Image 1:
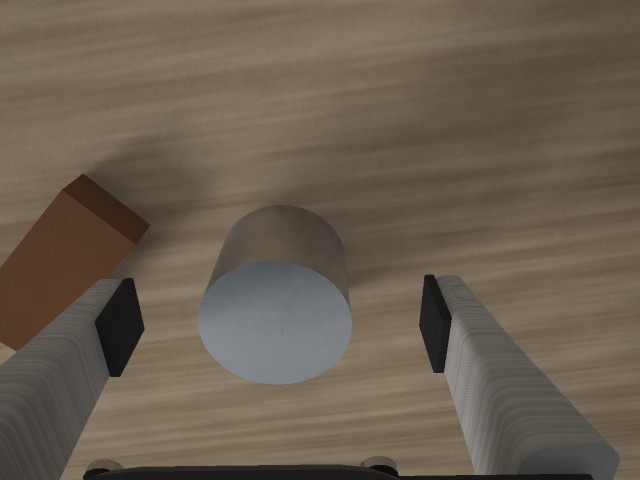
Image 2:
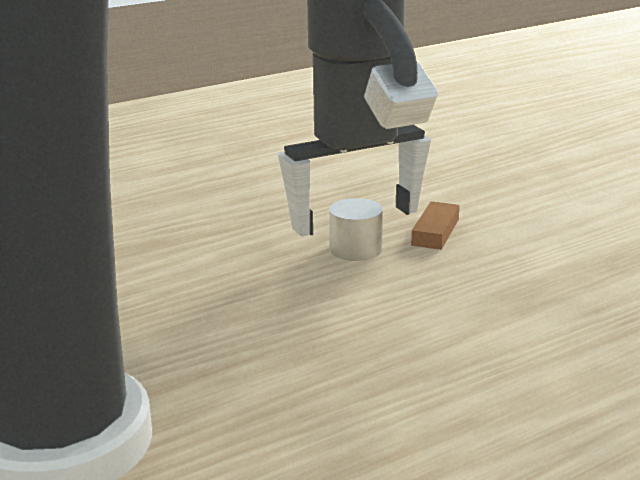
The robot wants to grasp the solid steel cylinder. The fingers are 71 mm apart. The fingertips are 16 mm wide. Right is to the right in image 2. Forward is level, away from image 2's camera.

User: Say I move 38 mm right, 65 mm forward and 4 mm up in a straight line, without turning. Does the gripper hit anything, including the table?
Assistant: Yes.
